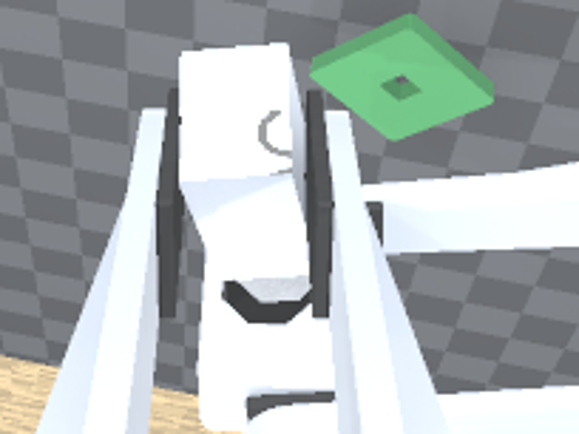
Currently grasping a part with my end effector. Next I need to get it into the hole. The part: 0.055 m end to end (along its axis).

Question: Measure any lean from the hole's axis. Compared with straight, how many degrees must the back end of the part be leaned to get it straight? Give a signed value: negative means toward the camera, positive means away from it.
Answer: +10.9°

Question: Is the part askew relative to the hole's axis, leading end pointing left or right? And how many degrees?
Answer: right, 8.0°

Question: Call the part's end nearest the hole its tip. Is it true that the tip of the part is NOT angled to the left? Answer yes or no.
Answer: yes

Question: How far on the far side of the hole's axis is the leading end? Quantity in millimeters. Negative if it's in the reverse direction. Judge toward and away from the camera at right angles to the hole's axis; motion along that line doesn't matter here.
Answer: -6.7

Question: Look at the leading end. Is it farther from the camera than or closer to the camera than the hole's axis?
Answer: closer

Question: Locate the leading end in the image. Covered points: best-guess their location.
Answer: [279, 257]

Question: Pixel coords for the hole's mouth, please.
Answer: [268, 282]

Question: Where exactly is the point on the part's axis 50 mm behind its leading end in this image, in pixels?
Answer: [239, 126]

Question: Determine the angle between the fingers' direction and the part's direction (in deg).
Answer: 60.9°

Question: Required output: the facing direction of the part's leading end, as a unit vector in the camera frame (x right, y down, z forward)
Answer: [0.14, 0.59, 0.80]

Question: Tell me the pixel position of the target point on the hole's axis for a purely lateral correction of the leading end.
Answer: [269, 225]

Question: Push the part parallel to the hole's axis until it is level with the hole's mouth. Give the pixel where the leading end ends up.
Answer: [277, 313]

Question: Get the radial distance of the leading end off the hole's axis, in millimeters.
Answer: 7.0 mm
